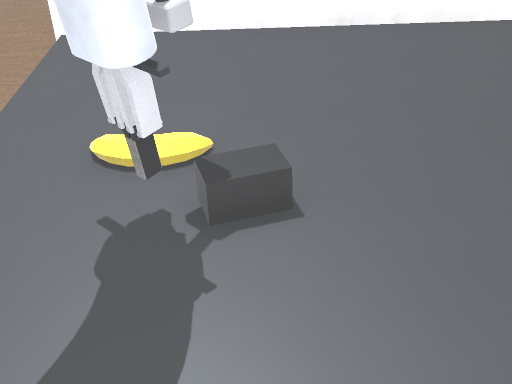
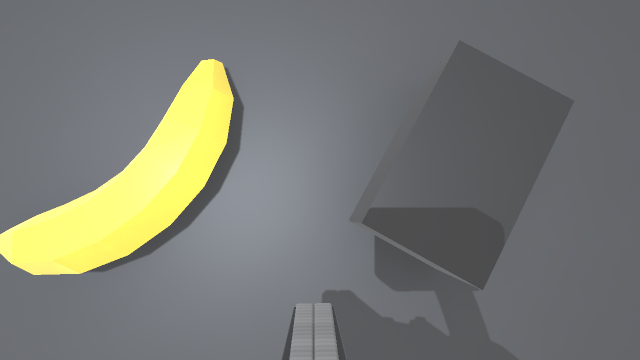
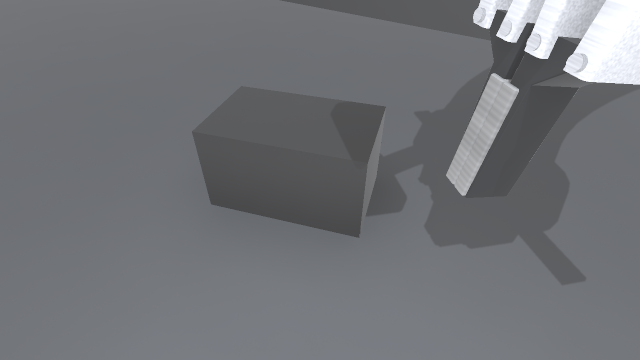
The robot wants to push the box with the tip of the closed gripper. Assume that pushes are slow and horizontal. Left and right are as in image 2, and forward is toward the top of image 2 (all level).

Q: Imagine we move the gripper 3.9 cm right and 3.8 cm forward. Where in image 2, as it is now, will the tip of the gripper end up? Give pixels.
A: [416, 228]

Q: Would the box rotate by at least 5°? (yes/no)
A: no

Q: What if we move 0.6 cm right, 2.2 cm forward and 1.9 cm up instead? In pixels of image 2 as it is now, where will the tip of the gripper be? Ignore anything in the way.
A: [333, 281]

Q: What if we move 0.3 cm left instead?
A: [306, 331]
